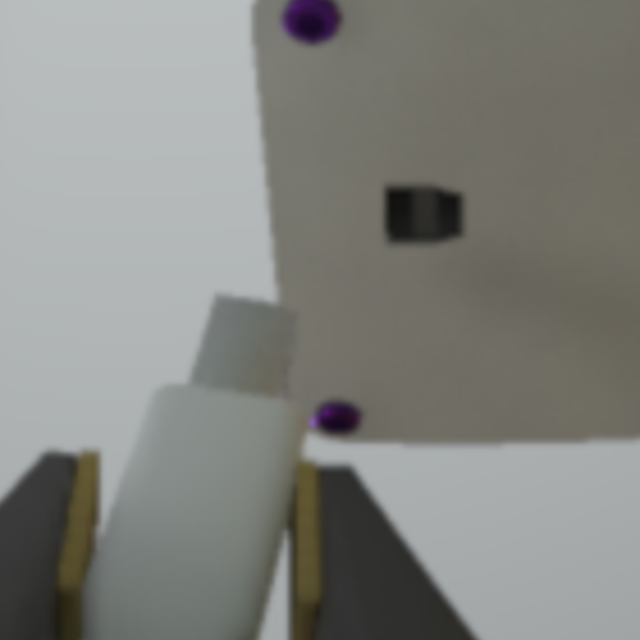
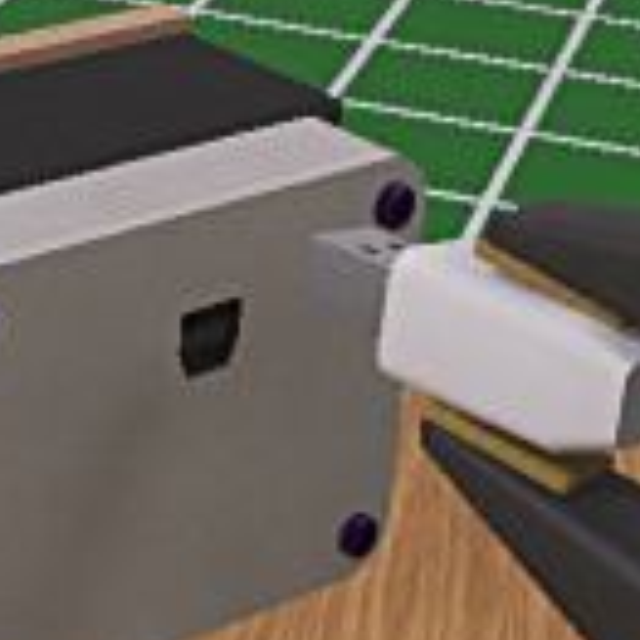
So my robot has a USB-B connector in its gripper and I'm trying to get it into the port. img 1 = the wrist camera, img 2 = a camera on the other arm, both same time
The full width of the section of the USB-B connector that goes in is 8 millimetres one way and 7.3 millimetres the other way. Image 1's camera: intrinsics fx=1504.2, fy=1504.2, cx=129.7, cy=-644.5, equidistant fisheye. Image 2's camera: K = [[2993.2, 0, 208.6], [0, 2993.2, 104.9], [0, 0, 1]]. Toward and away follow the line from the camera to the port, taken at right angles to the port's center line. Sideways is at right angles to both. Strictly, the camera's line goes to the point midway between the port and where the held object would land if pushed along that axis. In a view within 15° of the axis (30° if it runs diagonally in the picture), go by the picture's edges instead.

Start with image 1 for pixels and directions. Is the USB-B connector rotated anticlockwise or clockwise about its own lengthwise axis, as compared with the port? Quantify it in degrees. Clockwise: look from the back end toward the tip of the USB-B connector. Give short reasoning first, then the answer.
Across its tip, its midline runs from (215, 320) to (298, 332)
Matched to the port, that would run from (215, 322) to (298, 329)
So it's rolled about 6° clockwise
Answer: 6° clockwise
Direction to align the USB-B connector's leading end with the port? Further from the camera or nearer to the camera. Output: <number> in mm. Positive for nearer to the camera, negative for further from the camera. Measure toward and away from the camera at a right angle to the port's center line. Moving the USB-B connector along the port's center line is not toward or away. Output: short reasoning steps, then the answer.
Image 1: tip at (256, 326), port at (424, 215)
Image 2: tip at (334, 266), port at (209, 338)
Let g be the gap along the axis, d the offset away from image 1's camera, and s the offset to the right in image 1
s ≈ -13.6 mm
In image 1 it looks 11.0 mm out along the axis: 0.7 g + 0.71 d + 0.05 s = 11.0
In image 2 it looks 7.3 mm out along the axis: 0.76 g - 0.58 d + 0.28 s = 7.3
Solving: g = 15.5 mm, d = 1.2 mm
Answer: 1.2
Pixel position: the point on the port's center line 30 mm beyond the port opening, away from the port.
(400, 463)
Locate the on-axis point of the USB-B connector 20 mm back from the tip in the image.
(206, 503)
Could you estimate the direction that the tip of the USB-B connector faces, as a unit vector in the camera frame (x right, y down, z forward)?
[0.25, -0.22, 0.94]
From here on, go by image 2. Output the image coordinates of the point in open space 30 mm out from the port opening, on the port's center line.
(424, 453)
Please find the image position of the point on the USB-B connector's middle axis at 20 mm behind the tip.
(487, 333)
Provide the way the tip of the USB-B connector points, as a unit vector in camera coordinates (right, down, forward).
[-0.67, -0.27, 0.69]
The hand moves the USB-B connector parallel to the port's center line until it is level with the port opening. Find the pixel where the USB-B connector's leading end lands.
(225, 212)
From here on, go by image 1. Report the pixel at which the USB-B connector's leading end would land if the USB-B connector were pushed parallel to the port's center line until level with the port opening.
(280, 210)
